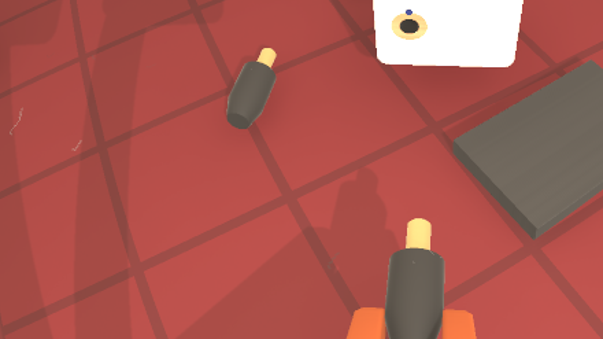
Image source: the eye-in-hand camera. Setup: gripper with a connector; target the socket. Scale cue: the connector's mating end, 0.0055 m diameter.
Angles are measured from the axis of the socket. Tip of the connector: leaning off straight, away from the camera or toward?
Away
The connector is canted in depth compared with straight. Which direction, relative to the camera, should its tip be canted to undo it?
Toward the camera
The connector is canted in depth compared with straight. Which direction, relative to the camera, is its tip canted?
Away from the camera
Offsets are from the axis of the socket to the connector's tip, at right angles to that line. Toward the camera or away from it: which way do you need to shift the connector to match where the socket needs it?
Toward
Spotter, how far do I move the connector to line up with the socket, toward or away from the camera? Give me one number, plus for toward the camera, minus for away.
+1 mm
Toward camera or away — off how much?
1 mm away from the camera.
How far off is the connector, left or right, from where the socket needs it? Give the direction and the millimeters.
6 mm right
